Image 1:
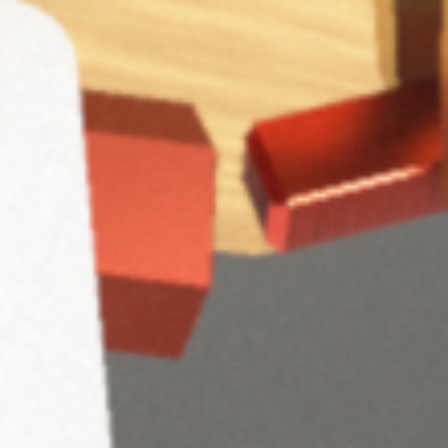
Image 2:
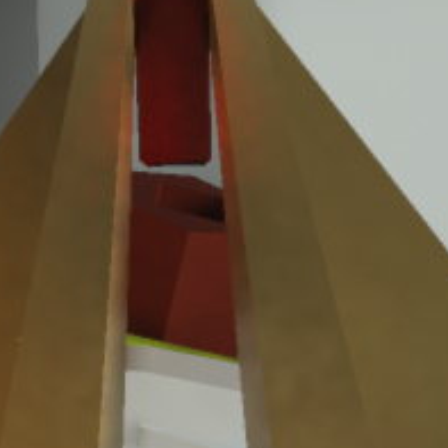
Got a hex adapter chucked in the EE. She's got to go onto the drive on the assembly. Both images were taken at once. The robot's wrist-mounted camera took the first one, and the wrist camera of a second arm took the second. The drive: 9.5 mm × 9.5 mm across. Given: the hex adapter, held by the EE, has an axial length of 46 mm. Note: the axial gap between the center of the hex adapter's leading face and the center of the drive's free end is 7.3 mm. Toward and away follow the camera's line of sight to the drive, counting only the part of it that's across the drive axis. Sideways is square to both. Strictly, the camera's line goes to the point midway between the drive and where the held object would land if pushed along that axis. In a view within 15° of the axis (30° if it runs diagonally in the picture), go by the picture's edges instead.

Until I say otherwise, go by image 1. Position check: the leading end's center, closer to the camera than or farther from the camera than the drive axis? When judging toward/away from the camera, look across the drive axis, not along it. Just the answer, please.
closer

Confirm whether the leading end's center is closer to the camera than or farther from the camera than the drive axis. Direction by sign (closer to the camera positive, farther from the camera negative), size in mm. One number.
1

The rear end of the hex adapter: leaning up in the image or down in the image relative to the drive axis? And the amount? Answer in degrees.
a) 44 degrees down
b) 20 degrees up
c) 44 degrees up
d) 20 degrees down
b

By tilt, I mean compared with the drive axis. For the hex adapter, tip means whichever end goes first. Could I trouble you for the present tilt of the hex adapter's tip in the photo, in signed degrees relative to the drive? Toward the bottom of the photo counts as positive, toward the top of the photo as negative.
+20°

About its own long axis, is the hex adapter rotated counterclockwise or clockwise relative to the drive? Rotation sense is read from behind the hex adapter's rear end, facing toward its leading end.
counterclockwise
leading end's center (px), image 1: (189, 226)
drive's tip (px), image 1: (254, 190)
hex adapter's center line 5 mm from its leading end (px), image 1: (137, 219)
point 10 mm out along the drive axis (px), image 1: (156, 215)
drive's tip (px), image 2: (175, 152)
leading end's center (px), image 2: (191, 201)
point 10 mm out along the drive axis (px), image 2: (177, 219)
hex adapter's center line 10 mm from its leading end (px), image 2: (173, 273)
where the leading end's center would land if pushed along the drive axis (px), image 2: (189, 152)
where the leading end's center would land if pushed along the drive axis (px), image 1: (261, 207)
